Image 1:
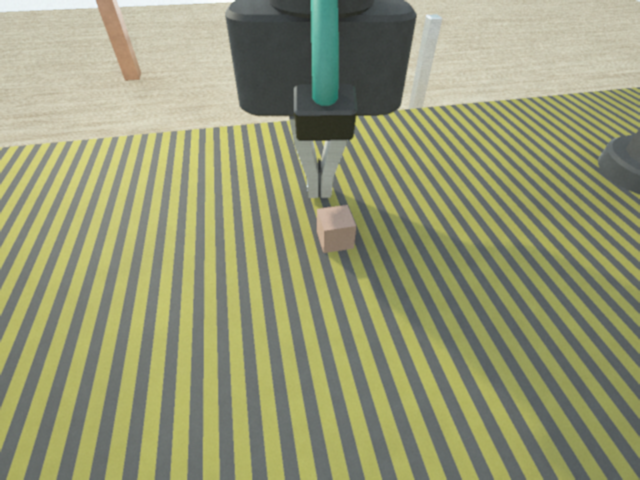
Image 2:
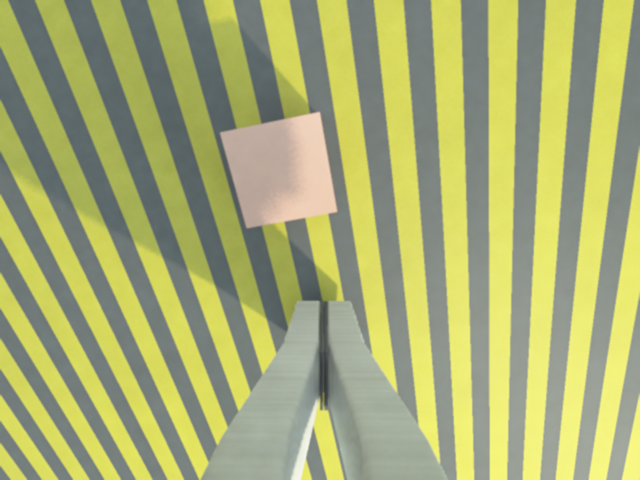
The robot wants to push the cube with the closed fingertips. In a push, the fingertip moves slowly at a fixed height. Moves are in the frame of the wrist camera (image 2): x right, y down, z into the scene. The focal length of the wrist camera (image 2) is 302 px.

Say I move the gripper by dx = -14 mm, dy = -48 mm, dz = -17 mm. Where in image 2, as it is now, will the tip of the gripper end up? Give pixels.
[282, 193]

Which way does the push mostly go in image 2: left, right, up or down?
up

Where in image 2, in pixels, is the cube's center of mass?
[286, 168]

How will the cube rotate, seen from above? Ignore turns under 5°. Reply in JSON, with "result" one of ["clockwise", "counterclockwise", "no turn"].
{"result": "clockwise"}
